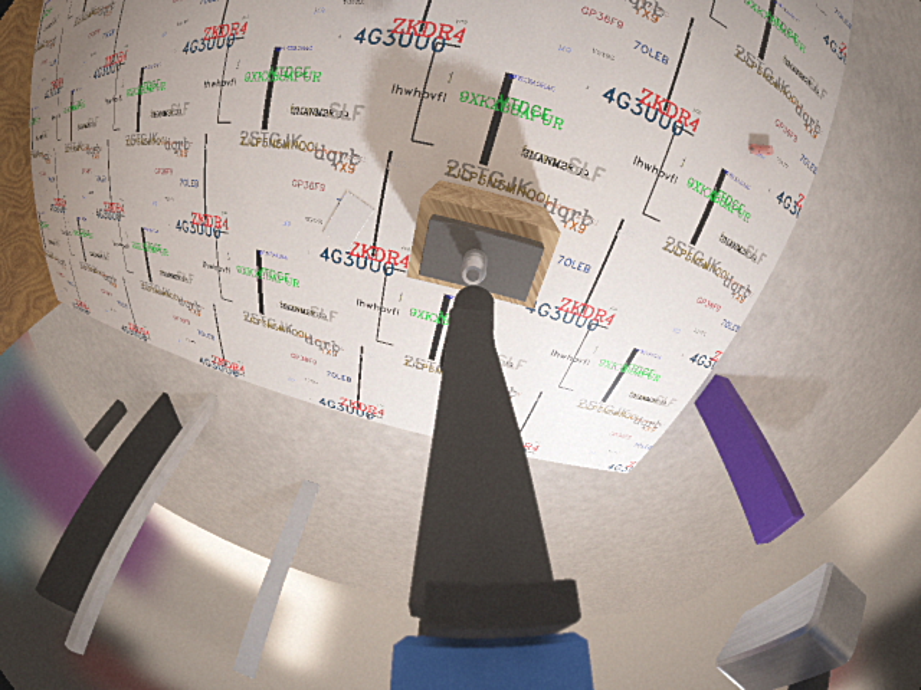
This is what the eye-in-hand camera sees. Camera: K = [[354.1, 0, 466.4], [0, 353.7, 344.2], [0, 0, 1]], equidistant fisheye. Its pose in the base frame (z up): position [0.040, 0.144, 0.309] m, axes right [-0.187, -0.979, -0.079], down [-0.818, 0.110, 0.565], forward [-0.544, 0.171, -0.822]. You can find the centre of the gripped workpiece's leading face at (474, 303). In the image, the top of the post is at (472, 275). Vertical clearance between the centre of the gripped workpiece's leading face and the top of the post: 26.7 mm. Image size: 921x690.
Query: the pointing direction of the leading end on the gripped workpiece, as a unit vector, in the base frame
[0.00, 0.00, -1.00]
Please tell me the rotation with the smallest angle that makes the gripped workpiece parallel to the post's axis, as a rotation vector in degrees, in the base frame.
[0, 0, 0]
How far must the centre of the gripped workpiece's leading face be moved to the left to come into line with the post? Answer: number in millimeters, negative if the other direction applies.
3.1
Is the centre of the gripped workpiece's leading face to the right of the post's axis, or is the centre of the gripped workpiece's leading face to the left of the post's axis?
Right
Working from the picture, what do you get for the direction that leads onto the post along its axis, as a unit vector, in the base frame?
[0.00, 0.00, -1.00]
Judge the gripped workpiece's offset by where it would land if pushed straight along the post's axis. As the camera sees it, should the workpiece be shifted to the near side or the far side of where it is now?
the near side
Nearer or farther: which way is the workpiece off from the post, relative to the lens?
Farther
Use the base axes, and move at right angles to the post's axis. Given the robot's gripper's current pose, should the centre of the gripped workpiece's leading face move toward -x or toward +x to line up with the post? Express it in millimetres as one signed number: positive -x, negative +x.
-5.0
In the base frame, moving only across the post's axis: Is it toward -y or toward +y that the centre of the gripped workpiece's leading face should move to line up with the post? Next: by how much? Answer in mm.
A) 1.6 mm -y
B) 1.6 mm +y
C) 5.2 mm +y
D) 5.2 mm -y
B
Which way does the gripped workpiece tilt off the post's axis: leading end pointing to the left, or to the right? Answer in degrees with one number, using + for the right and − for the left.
0
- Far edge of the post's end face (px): (471, 284)
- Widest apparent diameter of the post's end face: 21 px
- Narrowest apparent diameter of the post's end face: 19 px
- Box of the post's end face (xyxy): [462, 266, 483, 284]
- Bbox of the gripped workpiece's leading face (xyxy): [453, 285, 494, 321]
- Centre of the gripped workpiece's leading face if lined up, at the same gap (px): (469, 295)
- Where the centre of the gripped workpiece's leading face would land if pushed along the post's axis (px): (477, 282)
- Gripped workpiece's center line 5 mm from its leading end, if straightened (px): (473, 308)
